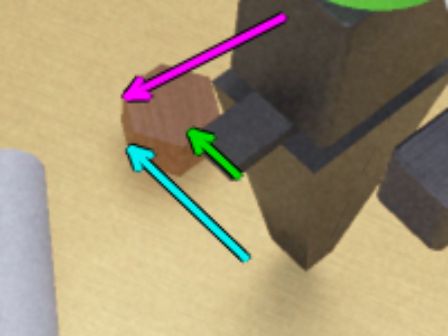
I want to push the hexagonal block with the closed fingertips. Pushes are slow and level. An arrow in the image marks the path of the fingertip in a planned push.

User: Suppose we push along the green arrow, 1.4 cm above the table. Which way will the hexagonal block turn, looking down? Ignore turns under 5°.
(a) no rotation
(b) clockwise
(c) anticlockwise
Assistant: a
